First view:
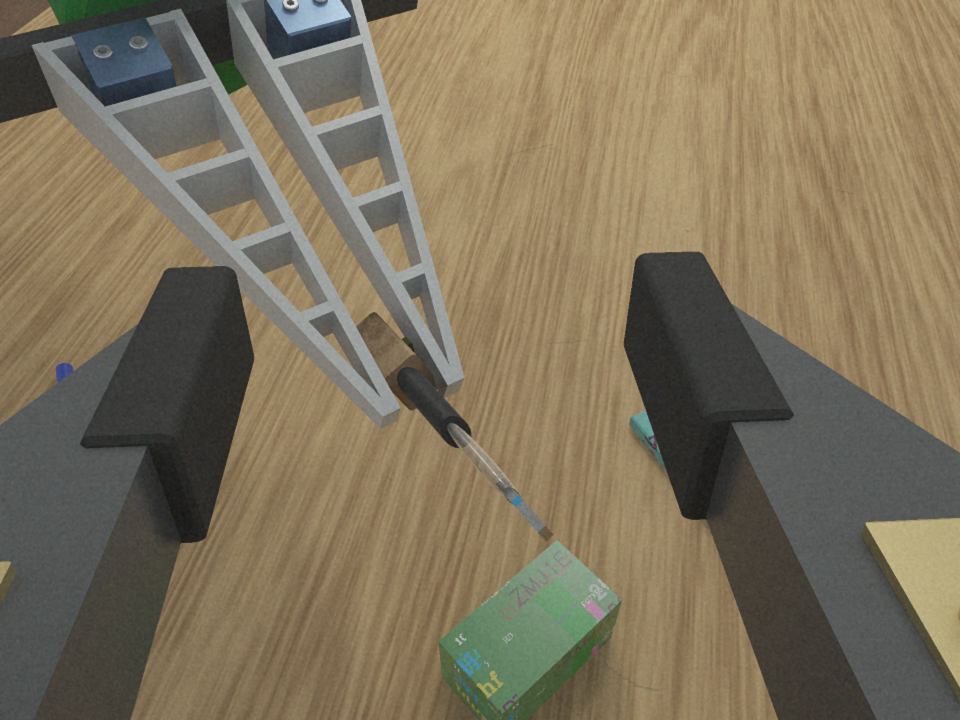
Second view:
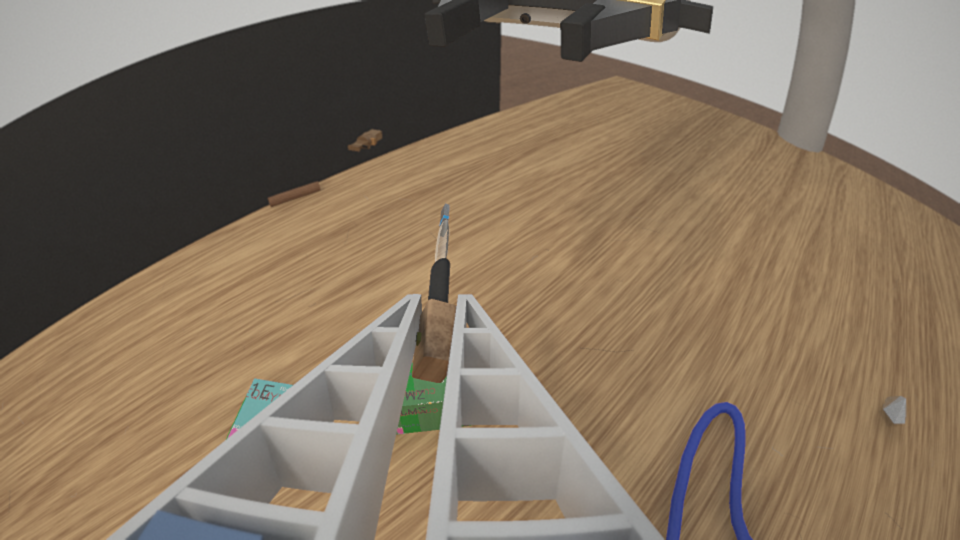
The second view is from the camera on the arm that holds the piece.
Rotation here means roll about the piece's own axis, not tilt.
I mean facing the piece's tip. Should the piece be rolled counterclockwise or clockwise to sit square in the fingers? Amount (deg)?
Clockwise, 23 deg

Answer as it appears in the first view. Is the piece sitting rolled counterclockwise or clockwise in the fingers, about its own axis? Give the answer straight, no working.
Counterclockwise

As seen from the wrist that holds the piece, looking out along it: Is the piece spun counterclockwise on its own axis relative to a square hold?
No

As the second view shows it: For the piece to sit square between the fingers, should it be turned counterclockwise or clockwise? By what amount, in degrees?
Counterclockwise, 23 deg

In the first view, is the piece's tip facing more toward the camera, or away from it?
Toward
